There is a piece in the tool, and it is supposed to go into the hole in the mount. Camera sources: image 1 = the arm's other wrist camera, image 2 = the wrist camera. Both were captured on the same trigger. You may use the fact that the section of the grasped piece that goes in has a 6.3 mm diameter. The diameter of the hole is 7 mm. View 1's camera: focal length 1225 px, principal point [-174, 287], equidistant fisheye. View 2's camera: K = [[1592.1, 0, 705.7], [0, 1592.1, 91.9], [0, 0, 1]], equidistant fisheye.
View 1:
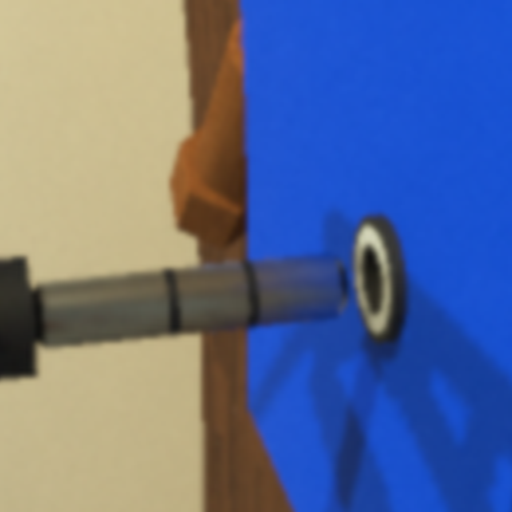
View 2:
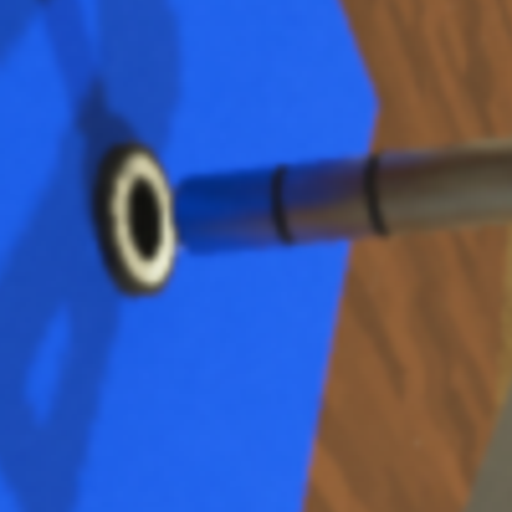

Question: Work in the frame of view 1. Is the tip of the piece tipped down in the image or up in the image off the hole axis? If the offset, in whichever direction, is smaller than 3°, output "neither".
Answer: neither
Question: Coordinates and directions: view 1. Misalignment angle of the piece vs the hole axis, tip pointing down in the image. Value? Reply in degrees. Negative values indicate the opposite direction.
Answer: 0
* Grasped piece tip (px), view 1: [341, 284]
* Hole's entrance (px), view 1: [372, 279]
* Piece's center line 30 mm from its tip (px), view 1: [32, 316]
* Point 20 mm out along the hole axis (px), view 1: [171, 300]
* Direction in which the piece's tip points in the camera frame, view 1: [0.99, -0.10, -0.13]
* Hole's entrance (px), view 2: [144, 218]
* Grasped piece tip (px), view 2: [180, 217]
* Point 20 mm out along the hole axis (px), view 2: [381, 193]
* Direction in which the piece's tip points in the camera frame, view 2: [-0.99, 0.12, 0.10]
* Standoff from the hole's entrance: 3.3 mm
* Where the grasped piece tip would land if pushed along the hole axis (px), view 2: [143, 221]
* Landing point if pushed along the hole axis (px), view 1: [373, 281]
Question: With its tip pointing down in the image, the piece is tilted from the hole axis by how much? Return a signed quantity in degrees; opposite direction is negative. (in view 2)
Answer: 0
